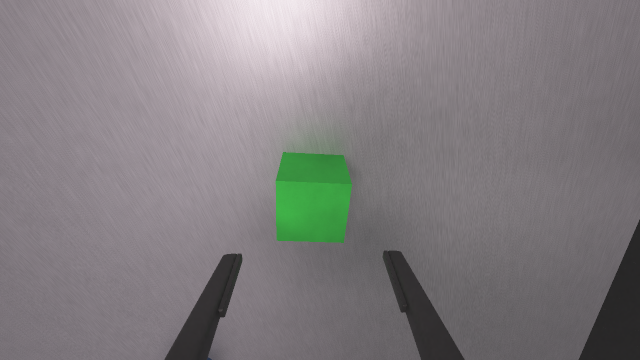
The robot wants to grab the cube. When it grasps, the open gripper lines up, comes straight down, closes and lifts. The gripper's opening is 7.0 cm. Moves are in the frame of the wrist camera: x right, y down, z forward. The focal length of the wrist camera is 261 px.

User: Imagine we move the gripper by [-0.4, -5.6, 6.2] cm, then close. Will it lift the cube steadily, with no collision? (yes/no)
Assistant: no

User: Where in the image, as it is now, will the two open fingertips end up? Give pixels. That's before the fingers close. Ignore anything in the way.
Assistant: [262, 154] and [357, 153]
